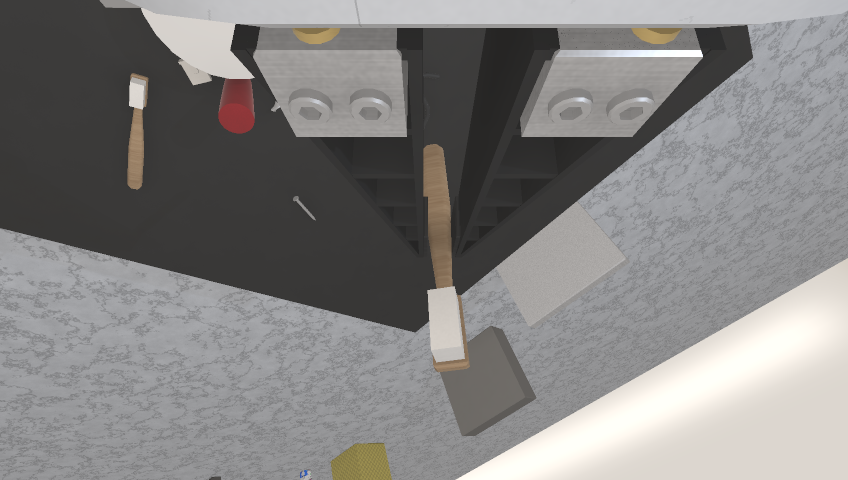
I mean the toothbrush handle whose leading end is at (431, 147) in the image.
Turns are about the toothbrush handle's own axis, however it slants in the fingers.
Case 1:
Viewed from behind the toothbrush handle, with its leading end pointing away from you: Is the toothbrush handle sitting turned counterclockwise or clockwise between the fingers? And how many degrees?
11° counterclockwise
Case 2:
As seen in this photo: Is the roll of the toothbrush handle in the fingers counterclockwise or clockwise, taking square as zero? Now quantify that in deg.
11° counterclockwise
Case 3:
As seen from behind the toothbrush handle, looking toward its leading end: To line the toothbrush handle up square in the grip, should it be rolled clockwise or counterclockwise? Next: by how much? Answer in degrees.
11° clockwise
